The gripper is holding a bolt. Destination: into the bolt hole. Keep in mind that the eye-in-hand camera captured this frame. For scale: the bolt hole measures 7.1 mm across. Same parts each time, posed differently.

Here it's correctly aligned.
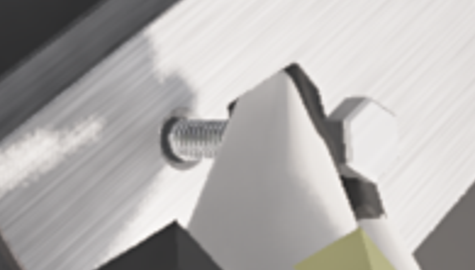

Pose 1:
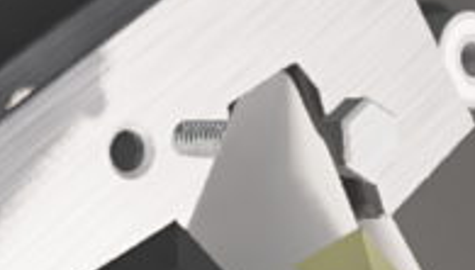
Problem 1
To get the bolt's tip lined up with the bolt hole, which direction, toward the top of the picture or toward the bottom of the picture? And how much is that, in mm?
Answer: Down, 2.2 mm
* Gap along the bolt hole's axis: 18.2 mm

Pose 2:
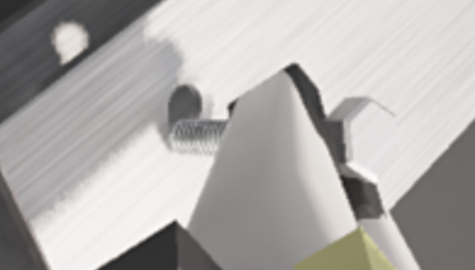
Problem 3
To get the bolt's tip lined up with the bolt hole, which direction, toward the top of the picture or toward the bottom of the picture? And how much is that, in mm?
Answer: Up, 4.8 mm
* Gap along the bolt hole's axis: 1.2 mm

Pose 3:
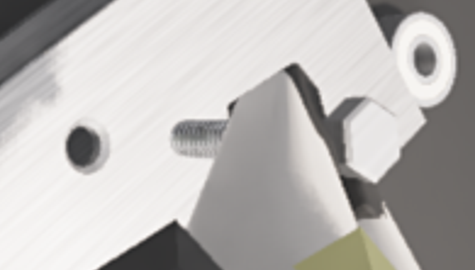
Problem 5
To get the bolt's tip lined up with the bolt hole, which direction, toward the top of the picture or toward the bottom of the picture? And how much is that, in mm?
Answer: Down, 1.2 mm
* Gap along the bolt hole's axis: 27.4 mm

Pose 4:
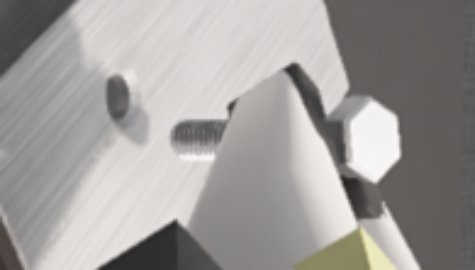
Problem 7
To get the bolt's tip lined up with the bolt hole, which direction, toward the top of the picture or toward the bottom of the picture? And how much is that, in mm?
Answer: Up, 6.7 mm
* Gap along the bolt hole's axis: 6.4 mm

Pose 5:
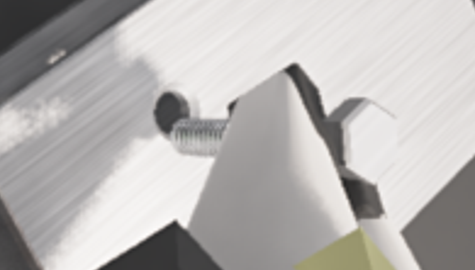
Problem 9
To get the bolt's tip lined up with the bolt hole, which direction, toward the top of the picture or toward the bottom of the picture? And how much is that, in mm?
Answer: Up, 3.8 mm
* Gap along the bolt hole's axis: 7.4 mm
